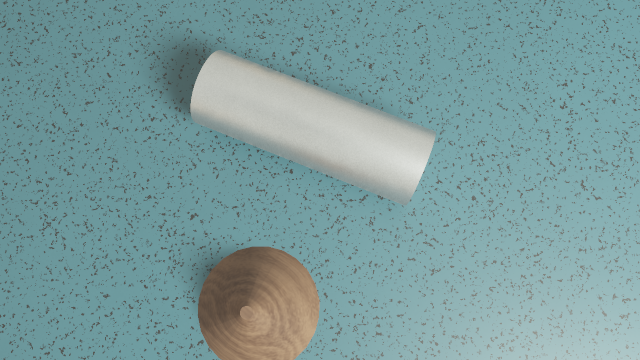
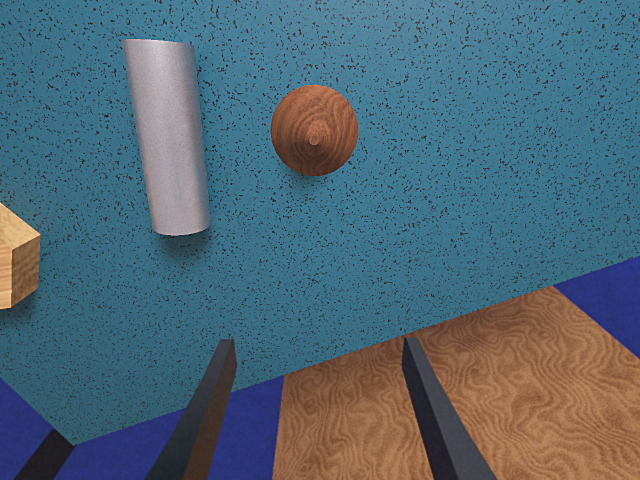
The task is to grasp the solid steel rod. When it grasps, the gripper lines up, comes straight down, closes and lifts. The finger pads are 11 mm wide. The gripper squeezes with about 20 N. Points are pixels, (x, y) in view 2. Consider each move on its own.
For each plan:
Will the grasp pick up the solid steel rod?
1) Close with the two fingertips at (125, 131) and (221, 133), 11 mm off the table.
Yes.
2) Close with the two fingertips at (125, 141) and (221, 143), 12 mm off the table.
Yes.
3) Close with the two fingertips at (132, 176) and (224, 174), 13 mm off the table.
Yes.
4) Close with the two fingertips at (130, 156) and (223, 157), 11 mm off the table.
Yes.
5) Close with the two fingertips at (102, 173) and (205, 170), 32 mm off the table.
No.
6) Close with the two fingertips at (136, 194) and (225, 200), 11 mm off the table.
Yes.
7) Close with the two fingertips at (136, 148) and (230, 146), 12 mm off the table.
Yes.
